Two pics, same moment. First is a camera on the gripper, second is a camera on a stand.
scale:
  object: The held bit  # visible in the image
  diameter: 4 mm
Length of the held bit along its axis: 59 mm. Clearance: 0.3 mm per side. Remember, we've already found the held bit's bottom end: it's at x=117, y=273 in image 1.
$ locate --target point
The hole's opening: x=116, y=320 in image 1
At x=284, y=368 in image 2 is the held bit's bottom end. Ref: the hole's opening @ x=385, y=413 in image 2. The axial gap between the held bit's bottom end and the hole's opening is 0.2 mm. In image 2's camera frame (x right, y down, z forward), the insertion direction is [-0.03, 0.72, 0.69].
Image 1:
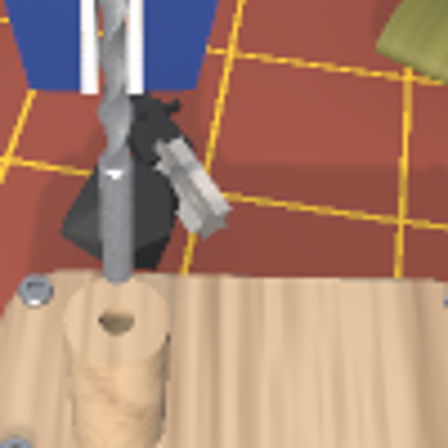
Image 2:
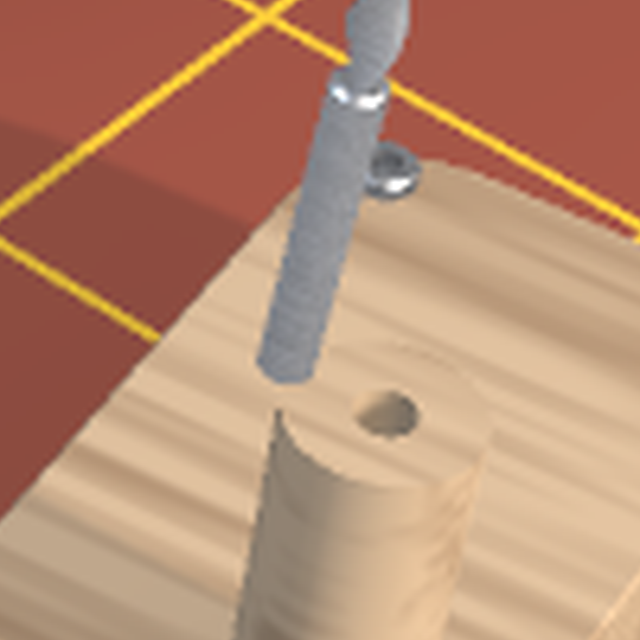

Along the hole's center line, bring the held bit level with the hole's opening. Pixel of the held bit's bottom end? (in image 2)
x=284, y=370

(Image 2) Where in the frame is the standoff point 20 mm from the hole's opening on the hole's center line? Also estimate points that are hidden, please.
x=433, y=191

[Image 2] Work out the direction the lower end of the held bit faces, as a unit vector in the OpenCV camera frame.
[-0.07, 0.70, 0.71]

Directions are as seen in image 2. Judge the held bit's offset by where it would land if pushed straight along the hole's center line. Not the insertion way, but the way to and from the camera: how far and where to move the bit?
2.2 mm closer to the camera

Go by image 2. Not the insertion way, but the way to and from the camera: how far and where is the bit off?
2.2 mm too far from the camera

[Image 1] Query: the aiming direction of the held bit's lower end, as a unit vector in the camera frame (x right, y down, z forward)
[0.00, 0.71, 0.71]

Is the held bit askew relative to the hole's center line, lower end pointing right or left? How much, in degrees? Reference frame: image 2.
left, 3 degrees

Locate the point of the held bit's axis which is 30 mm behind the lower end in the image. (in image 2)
x=372, y=37

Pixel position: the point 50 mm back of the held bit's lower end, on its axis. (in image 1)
x=112, y=24

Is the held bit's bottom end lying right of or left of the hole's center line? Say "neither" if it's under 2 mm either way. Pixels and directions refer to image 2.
left

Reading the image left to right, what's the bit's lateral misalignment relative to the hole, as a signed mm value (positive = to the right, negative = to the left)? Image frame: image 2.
-7.2 mm

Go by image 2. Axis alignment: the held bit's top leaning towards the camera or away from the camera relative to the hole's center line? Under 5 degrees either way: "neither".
neither

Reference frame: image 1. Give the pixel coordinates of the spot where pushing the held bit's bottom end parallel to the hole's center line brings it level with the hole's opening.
x=117, y=274
